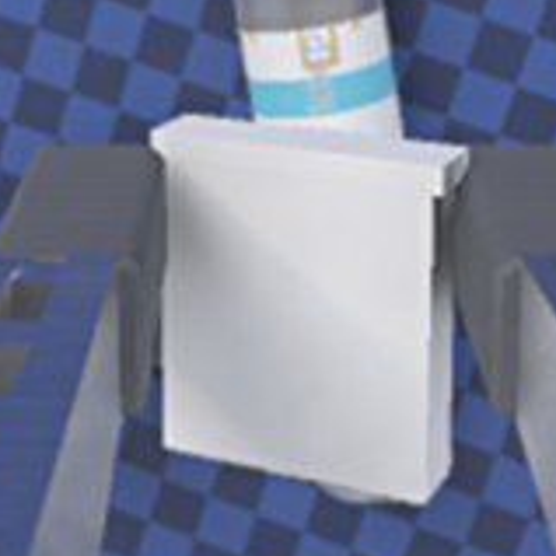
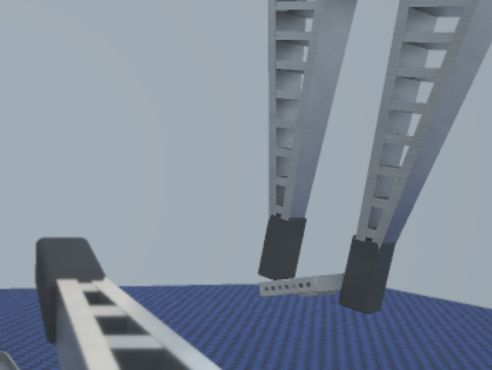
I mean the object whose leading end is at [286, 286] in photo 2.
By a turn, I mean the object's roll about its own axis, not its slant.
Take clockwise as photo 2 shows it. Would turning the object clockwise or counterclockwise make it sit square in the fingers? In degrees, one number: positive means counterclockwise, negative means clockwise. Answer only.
-25.3
